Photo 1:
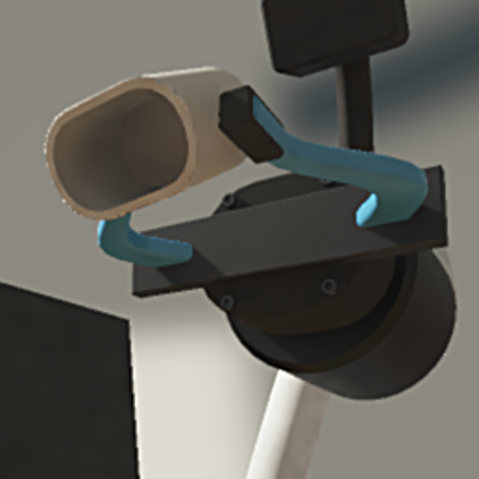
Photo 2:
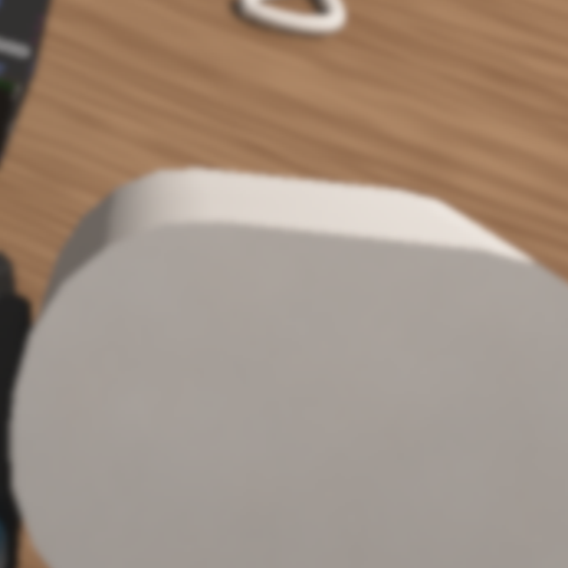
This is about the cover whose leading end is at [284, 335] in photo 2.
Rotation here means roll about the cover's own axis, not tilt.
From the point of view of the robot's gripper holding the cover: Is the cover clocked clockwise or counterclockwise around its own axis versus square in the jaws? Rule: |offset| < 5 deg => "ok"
clockwise
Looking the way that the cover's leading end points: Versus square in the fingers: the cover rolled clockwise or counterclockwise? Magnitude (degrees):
clockwise, 6.1 deg
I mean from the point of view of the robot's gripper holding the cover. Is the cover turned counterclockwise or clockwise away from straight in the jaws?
clockwise
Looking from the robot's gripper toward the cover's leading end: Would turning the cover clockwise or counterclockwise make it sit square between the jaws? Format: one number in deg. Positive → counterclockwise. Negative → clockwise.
6.1
